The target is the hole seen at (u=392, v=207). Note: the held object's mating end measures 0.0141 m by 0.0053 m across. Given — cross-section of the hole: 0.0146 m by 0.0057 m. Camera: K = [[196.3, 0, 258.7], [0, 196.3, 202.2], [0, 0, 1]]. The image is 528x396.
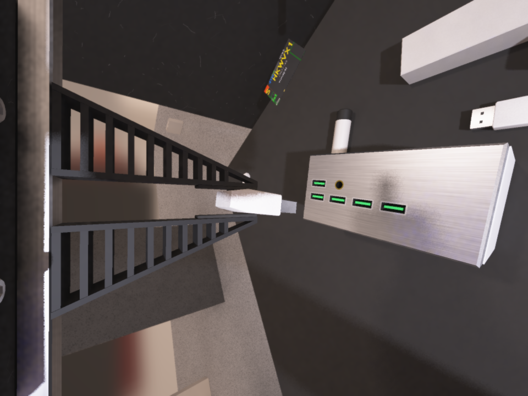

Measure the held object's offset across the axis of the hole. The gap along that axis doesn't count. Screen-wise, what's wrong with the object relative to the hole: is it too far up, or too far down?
It's too far up on the screen.
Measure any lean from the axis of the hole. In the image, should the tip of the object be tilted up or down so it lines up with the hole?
up
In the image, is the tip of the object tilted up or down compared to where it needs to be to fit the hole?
down
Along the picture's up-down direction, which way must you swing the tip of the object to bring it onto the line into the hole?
Upward
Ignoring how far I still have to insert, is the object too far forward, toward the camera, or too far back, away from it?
It's too far back.
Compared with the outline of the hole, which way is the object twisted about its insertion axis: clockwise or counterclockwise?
It's twisted counterclockwise.
